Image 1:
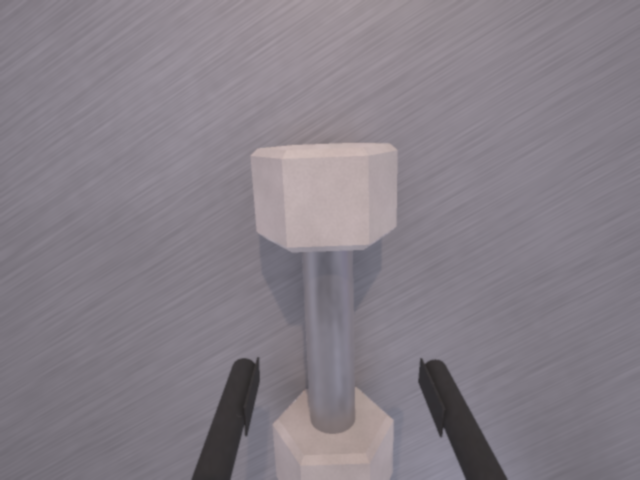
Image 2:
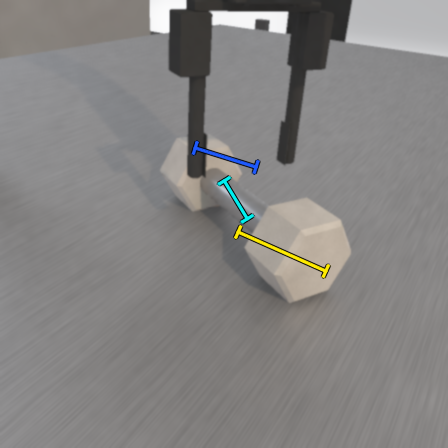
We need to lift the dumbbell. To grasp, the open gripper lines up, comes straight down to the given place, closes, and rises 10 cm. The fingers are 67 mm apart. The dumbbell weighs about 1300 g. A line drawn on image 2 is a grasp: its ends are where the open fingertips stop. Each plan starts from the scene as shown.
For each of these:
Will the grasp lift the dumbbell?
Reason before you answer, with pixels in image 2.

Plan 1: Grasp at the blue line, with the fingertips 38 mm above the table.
Open fingertips: [195, 147] and [256, 167]
Way in: clear.
The fingers overlap it by 18 mm from their tips.
They meet a corner or a slope.
That's too steep for friction to hold.
Answer: No

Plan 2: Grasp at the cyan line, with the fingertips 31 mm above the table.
Open fingertips: [224, 180] and [247, 218]
Way in: a finger hits the dumbbell at [219, 151].
Answer: No
